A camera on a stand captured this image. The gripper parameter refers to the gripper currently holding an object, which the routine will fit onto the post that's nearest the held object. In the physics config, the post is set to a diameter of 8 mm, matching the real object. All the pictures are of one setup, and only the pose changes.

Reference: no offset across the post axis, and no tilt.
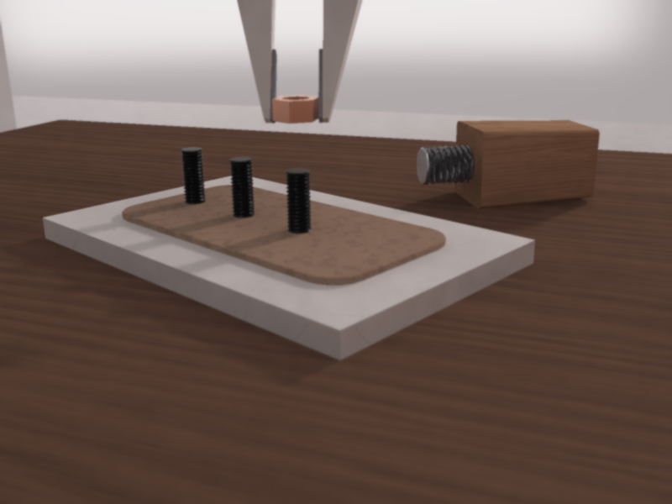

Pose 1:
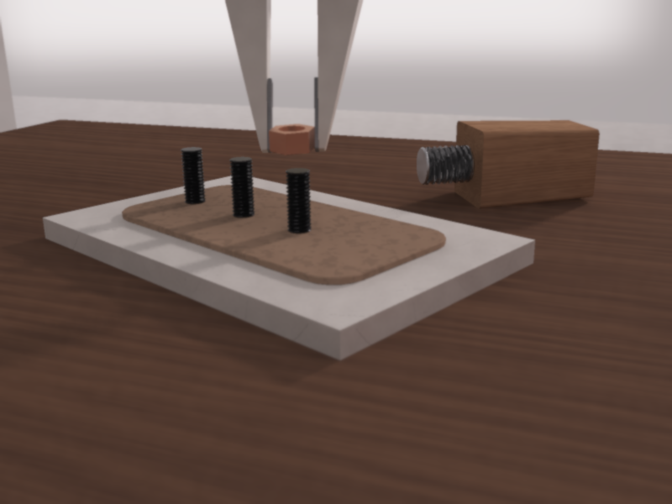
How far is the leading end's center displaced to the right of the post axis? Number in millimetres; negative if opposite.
-1.4

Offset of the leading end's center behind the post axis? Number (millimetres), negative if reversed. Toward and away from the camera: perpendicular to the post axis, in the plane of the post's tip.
0.1
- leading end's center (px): [292, 149]
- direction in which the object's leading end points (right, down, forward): [0.03, 0.93, 0.37]
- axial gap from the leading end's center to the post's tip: 6.6 mm

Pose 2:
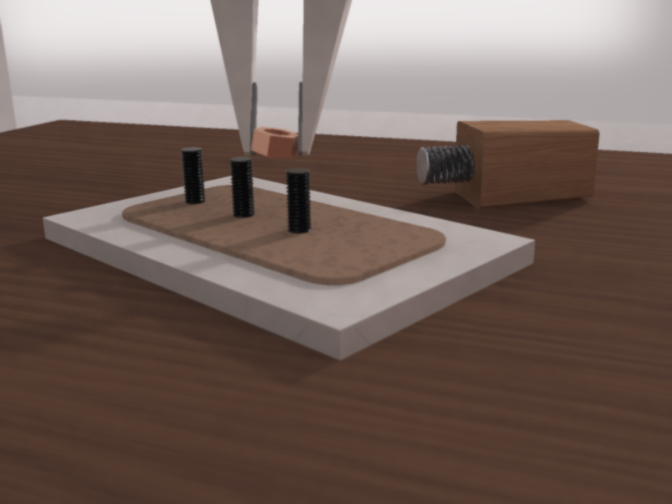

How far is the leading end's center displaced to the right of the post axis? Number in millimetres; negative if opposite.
-7.3

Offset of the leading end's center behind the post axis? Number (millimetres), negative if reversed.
-0.2
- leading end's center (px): [274, 153]
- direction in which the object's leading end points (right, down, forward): [-0.17, 0.93, 0.32]
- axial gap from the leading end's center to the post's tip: 5.7 mm
